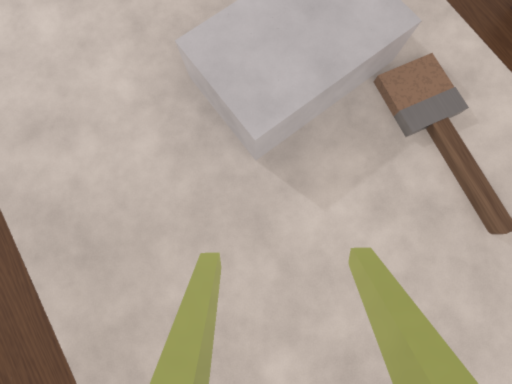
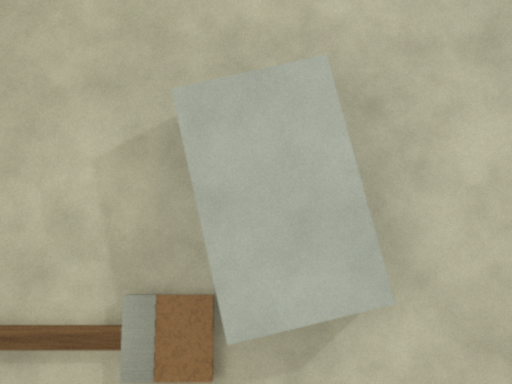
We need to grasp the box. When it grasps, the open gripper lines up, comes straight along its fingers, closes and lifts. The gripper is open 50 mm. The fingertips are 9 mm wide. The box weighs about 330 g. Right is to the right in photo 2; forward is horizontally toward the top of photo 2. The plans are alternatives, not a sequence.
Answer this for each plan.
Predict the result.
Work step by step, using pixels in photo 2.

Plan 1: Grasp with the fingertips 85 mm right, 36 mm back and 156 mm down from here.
Open fingertips: [163, 148] and [187, 96]
Their height above the table: 8 mm
Way in: clear.
The fingers overlap it by 6 mm from their tips.
They meet a corner or a slope.
That's too steep for friction to hold.
Answer: It slips out as the fingers close.

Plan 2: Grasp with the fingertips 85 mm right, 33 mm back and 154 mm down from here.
Open fingertips: [164, 144] and [187, 91]
Their height above the table: 10 mm
Way in: clear.
The fingers overlap it by 4 mm from their tips.
They meet a corner or a slope.
That's too steep for friction to hold.
Answer: It slips out as the fingers close.
